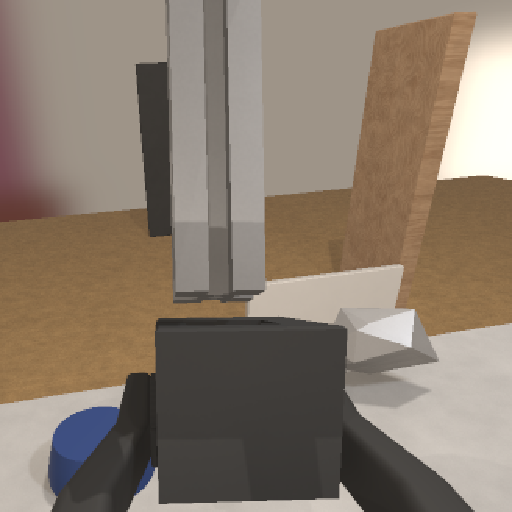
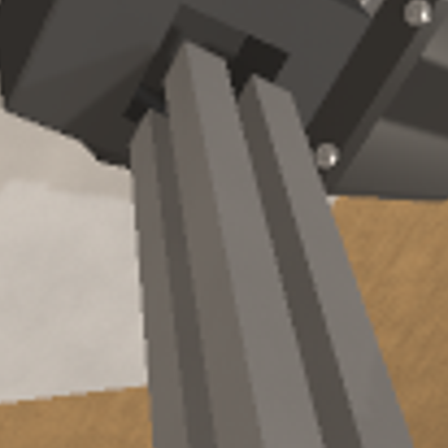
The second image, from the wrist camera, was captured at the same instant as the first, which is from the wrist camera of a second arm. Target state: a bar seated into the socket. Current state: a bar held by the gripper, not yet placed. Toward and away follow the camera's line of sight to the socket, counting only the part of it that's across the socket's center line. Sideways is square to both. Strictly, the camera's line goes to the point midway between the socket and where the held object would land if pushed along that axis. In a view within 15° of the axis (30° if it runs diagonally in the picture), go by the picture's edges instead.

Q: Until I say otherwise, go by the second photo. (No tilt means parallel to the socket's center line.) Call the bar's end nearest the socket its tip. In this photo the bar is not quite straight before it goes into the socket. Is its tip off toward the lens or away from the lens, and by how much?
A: Away from the lens, 6°
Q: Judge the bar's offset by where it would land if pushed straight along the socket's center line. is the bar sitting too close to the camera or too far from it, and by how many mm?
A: too far from the camera, 2.6 mm
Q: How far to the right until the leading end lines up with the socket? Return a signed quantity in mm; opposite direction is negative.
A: 1.9
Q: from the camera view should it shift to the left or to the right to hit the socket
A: to the right
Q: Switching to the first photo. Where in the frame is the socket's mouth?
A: [227, 322]
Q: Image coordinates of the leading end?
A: [215, 297]
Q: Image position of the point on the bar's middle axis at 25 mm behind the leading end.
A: [213, 193]
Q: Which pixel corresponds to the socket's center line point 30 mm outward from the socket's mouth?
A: [228, 195]
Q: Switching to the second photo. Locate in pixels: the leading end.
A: [208, 119]
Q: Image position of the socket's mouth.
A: [205, 85]
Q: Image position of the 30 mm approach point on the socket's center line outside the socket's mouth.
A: [245, 170]
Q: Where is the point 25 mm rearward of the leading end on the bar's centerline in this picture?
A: [222, 185]
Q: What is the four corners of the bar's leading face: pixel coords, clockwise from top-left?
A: [184, 40], [290, 93], [231, 193], [129, 145]
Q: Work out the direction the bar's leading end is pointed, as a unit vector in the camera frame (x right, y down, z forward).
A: [-0.03, -0.63, 0.78]
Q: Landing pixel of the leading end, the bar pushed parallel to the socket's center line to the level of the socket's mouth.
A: [201, 103]
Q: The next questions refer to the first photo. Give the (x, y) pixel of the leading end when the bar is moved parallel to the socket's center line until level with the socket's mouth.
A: [215, 322]
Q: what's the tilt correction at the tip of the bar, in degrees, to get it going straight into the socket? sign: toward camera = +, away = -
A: -8°
